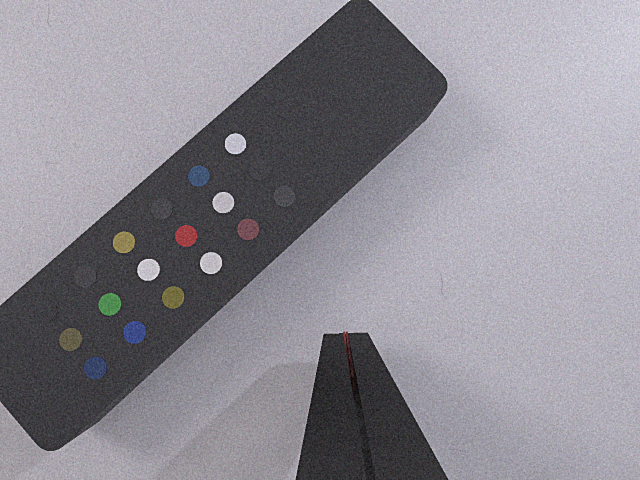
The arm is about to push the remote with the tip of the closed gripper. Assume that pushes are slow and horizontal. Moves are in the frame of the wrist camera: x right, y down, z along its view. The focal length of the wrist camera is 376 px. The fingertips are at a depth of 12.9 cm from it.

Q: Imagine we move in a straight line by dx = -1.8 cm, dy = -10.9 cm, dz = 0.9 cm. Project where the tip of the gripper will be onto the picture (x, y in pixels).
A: (295, 42)

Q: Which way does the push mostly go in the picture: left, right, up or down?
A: up

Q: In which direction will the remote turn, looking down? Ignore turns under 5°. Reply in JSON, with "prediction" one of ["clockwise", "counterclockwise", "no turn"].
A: {"prediction": "counterclockwise"}
